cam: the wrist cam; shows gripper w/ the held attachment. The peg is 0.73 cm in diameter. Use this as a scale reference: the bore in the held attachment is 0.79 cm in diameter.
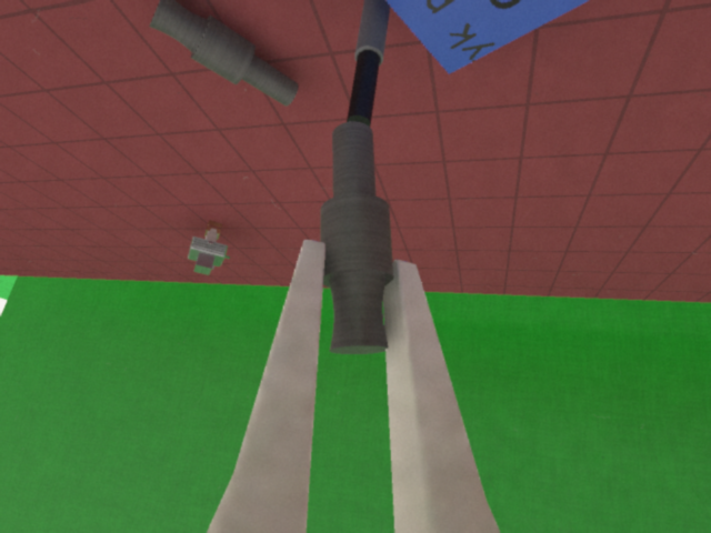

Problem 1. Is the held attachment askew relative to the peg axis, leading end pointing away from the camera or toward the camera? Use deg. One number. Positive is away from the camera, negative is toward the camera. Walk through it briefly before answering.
If it were straight, the held attachment would be seen about 53° from end-on
It's seen about 54° from end-on
Its rear end leans 54 - 53 = 1° away from the camera, so its leading end points toward the camera
Answer: -1
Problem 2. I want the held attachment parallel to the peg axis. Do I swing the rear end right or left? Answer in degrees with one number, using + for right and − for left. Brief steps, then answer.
Leading end at [352, 133]
50 mm back along its center line: [358, 305]
If it were straight, that would be at [325, 302]
The difference has a component of 32.8 px right
At about 4.09 px/mm, that's 32.8 / 4.09 = 8.0 mm
Its rear end leans asin(8.0 / 50) = 9° that way, so its leading end points left
Answer: -9
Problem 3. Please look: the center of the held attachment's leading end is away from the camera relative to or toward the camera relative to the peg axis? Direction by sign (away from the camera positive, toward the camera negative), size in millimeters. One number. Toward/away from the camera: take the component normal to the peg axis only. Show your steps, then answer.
Leading end at [352, 133], peg at [358, 123]
Gap along the axis ≈ 7.4 mm
Pushed straight on, it lands at [355, 113]
Its miss has a component of 10.0 px toward the camera
Scale that way ≈ 2.27 px/mm
Offset = 10.0 / 2.27 = 4.4 mm
Answer: -4.4
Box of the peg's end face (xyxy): [346, 115, 370, 131]
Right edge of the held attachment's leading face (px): [372, 134]
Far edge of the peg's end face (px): [357, 131]
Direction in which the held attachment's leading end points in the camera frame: [-0.03, -0.95, 0.33]
